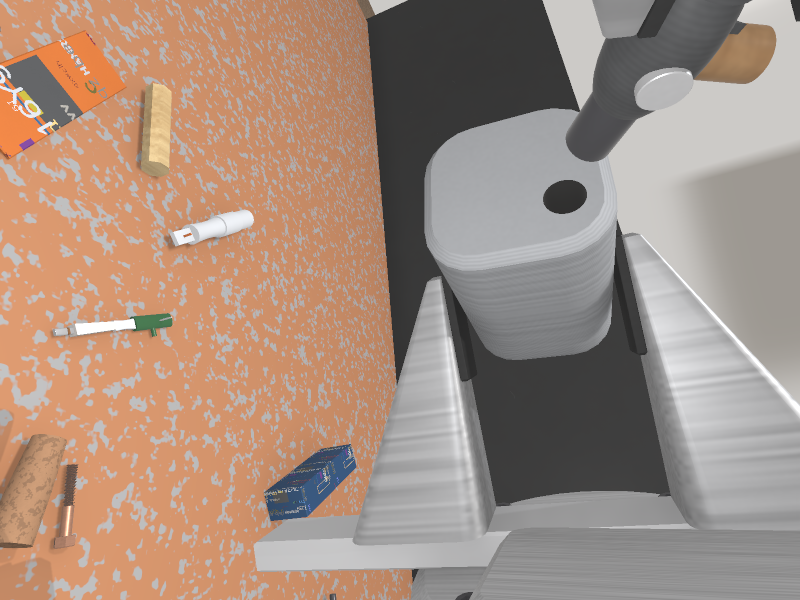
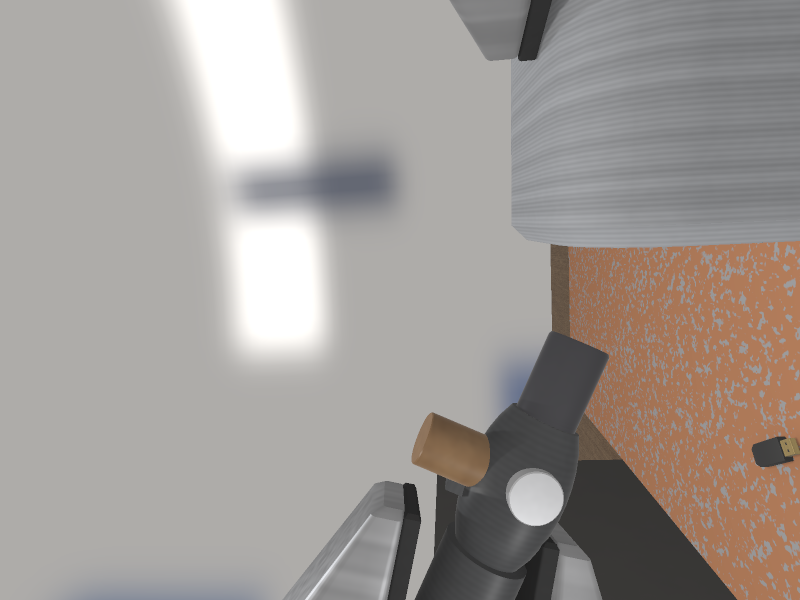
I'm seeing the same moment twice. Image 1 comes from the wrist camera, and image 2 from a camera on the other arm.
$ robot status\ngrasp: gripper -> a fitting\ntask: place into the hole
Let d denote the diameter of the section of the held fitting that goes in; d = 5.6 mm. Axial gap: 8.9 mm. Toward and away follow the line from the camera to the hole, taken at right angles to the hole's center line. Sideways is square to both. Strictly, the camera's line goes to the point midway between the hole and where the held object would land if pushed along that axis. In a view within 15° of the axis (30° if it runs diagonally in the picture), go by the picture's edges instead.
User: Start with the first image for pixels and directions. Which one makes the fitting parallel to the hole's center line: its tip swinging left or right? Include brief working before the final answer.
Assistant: Tip at (587, 143)
10 mm back along its center line: (634, 77)
If it were straight, that would be at (585, 72)
The difference has a component of 49.7 px right
At about 11.02 px/mm, that's 49.7 / 11.02 = 4.5 mm
Its back end leans asin(4.5 / 10) = 27° that way, so its tip points left
Final answer: right
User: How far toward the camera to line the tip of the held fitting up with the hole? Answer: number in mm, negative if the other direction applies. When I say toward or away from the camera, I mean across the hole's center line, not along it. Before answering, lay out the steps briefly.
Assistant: The first image: tip at (587, 143), hole at (564, 196)
The second image: tip at (579, 342), hole at (618, 242)
Let g be the gap along the axis, d the offset away from the first image's camera, and s the offset to the right in the first image
s ≈ 3.1 mm
In the first image it looks 5.8 mm out along the axis: 0.62 g + 0.79 d - 0.03 s = 5.8
In the second image it looks 9.0 mm out along the axis: 1.0 g - 0.05 d + 0.03 s = 9.0
Solving: g = 8.9 mm, d = 0.5 mm
Final answer: 0.5
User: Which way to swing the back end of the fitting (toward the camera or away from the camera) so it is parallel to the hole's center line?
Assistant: away
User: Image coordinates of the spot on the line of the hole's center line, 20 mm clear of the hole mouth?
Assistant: (552, 74)
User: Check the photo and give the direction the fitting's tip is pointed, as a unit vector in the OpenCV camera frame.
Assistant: [-0.10, 0.32, 0.94]
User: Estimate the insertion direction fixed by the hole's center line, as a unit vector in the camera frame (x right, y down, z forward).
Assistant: [0.35, 0.42, 0.84]
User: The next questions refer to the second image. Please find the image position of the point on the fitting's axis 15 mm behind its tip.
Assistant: (512, 490)
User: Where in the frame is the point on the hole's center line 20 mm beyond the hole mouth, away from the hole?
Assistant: (610, 454)
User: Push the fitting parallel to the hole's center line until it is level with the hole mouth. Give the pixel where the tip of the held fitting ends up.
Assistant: (582, 244)
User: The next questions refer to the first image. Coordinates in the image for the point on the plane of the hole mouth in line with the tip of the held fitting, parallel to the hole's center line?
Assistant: (588, 190)
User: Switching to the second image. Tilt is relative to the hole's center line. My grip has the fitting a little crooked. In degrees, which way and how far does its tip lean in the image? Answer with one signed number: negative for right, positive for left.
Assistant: -21°
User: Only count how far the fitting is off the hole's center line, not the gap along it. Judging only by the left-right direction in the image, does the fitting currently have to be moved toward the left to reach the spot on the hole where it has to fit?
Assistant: No
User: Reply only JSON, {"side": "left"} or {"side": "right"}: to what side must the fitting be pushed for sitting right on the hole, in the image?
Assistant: {"side": "right"}
